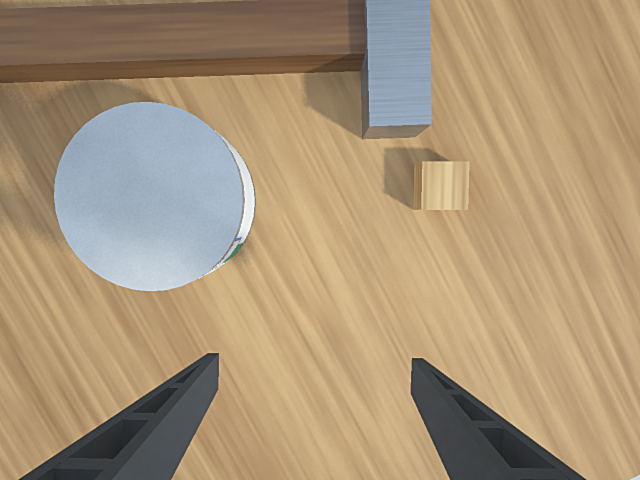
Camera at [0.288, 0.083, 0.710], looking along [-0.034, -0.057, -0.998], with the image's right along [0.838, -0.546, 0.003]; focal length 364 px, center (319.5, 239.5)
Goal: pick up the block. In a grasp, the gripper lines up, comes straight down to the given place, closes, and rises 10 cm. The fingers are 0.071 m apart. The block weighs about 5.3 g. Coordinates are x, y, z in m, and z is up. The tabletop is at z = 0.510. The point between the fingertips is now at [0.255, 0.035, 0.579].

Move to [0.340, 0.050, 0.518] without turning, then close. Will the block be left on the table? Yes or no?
No

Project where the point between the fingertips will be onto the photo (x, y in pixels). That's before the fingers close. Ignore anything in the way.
[437, 214]

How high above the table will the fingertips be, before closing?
0.008 m
